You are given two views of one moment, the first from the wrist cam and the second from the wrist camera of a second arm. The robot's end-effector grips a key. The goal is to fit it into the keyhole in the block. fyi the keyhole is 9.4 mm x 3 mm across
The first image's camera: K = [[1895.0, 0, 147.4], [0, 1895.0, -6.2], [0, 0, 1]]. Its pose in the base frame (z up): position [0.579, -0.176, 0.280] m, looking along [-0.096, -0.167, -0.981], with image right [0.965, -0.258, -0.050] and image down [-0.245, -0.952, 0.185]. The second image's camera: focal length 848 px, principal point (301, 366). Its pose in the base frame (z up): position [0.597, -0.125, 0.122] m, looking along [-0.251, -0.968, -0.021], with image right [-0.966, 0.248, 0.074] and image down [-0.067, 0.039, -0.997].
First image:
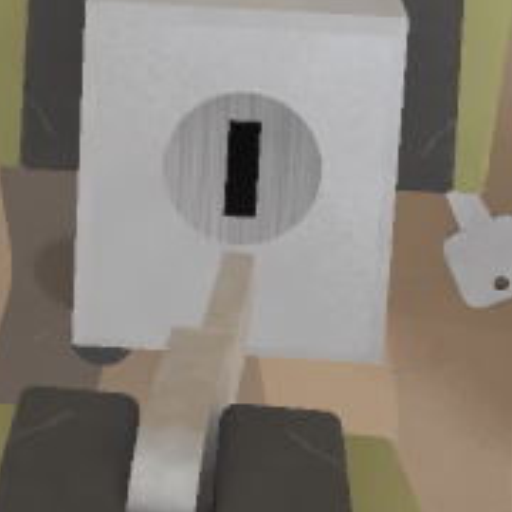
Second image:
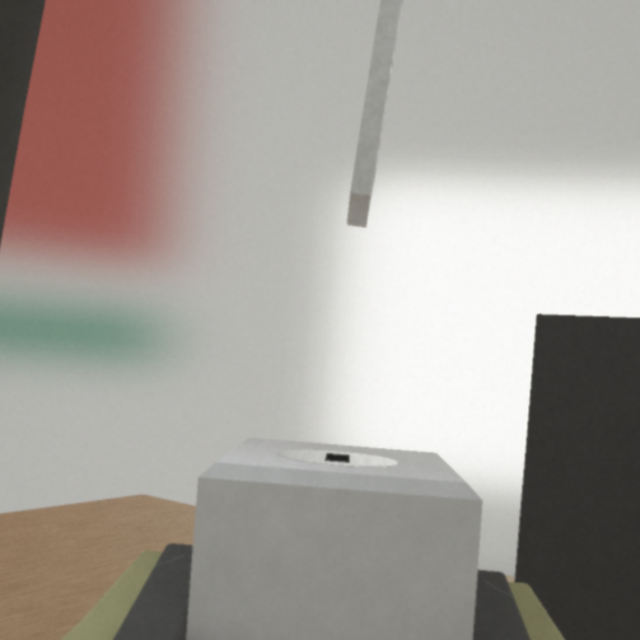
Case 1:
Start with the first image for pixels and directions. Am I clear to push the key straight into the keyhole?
Not yet. Swing the key's tail end 4.8 deg to the right, pivoting on its tip. Move the key 0.1 cm nearer to the camera. Then guide it straight in.
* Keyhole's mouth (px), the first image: (242, 169)
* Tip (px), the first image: (238, 293)
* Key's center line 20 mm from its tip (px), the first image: (213, 394)
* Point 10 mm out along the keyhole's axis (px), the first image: (242, 201)
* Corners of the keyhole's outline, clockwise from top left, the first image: (228, 119), (261, 121), (255, 218), (223, 216)
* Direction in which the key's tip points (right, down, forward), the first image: [0.13, -0.19, 0.97]
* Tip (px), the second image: (356, 225)
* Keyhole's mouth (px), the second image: (337, 458)
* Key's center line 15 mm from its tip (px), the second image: (375, 105)
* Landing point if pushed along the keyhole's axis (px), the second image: (339, 456)
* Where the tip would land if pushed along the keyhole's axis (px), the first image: (239, 184)
